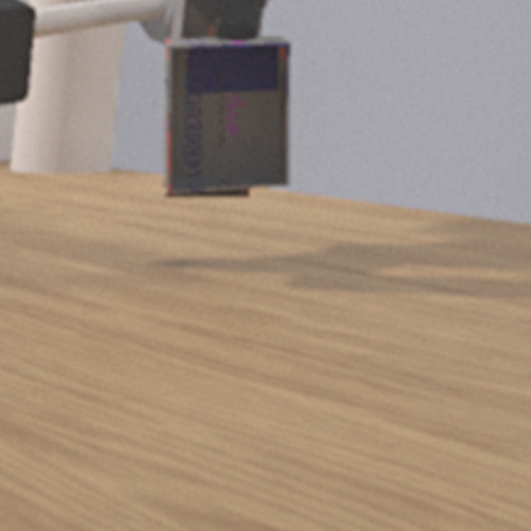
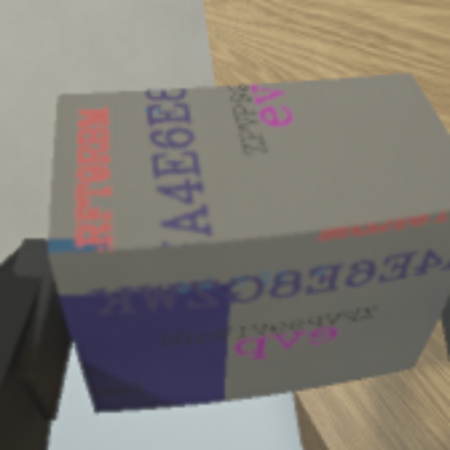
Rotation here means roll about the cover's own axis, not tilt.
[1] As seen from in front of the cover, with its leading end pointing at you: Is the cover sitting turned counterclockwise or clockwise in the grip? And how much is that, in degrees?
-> Counterclockwise, 4 degrees
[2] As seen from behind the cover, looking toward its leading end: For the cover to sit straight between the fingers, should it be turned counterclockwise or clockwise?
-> Counterclockwise
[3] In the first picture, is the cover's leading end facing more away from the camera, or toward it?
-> Toward
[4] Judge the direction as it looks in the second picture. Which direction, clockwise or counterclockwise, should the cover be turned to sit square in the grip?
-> Counterclockwise
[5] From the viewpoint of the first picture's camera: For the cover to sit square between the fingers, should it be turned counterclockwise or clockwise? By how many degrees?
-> Clockwise, 4 degrees
